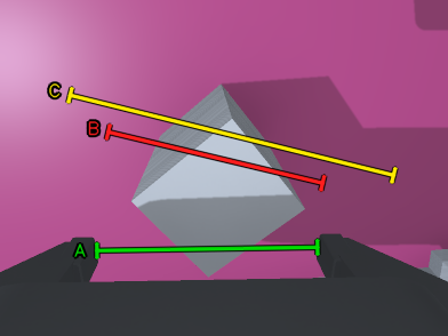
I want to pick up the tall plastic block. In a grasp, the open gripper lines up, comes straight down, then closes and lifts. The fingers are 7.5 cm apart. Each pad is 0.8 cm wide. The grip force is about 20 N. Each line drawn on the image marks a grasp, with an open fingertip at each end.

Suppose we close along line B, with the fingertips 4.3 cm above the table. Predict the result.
It's held firmly, and lifts cleanly.
